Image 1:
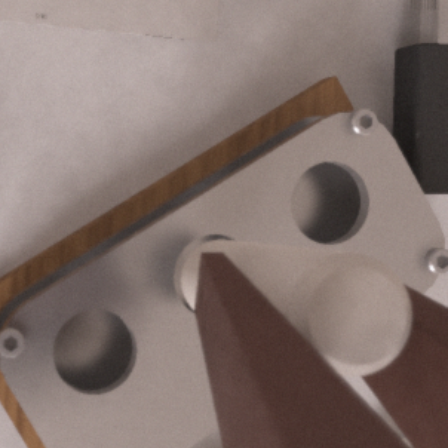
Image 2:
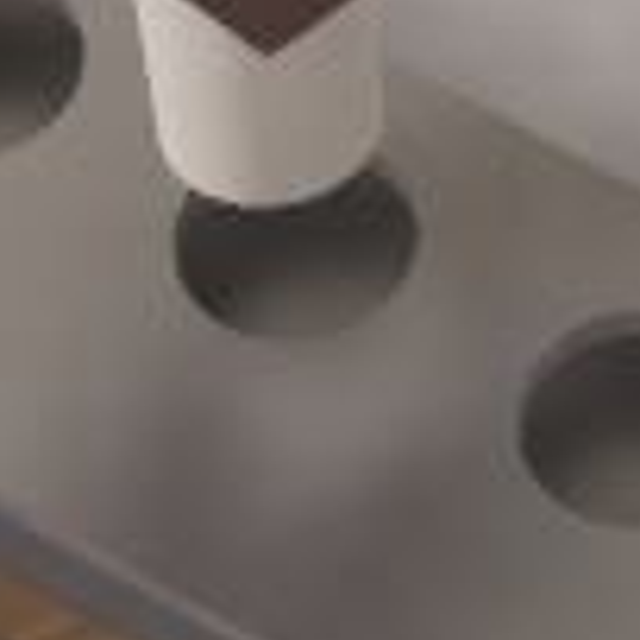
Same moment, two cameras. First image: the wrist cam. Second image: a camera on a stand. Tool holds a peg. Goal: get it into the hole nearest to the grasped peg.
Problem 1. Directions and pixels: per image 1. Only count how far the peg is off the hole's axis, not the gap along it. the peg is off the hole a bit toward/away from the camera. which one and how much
toward, 3.5 mm
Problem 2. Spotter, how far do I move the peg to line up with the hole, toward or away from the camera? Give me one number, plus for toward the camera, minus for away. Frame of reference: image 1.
-3.5 mm
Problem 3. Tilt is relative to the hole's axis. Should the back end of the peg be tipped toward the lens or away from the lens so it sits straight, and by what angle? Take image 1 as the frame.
Away from the lens, 7°
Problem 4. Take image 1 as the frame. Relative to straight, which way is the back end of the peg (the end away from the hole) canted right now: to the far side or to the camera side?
Camera side
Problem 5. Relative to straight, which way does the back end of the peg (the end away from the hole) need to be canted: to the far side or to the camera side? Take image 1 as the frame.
Far side
